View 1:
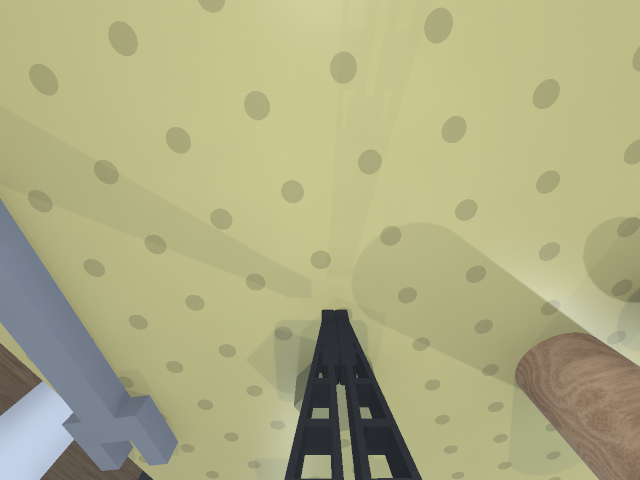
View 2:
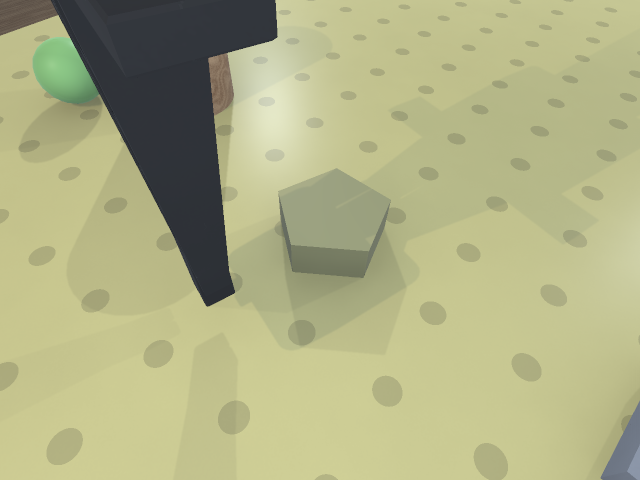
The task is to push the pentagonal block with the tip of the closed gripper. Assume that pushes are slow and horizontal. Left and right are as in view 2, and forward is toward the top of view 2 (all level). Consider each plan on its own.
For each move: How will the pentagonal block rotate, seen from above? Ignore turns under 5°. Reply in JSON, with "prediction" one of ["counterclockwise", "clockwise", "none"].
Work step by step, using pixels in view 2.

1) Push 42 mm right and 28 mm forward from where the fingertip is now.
Center of mass: [332, 223]
Path: [214, 287] to [313, 238]
Looking along the push, its line passes 5 mm right of the center of mass.
Pushing on the right turns it counterclockwise.
Answer: {"prediction": "counterclockwise"}

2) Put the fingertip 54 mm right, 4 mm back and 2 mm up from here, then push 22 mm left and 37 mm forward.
Center of mass: [332, 223]
Path: [342, 295] to [292, 227]
Looking along the push, its line passes 20 mm left of the center of mass.
Pushing on the left turns it clockwise.
Answer: {"prediction": "clockwise"}

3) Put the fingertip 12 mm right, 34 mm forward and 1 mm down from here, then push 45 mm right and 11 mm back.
Center of mass: [332, 223]
Path: [250, 227] to [346, 247]
Looking along the push, its line passes 14 mm right of the center of mass.
Pushing on the right turns it counterclockwise.
Answer: {"prediction": "counterclockwise"}

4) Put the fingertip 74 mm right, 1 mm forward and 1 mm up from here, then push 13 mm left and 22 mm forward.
Center of mass: [332, 223]
Path: [389, 287] to [355, 246]
The line of the push goes through the center of mass.
That leaves almost no lever to turn it.
Answer: {"prediction": "none"}

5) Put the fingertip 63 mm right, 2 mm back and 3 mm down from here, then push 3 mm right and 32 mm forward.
Center of mass: [332, 223]
Path: [363, 298] to [364, 239]
Looking along the push, its line passes 16 mm right of the center of mass.
Pushing on the right turns it counterclockwise.
Answer: {"prediction": "counterclockwise"}
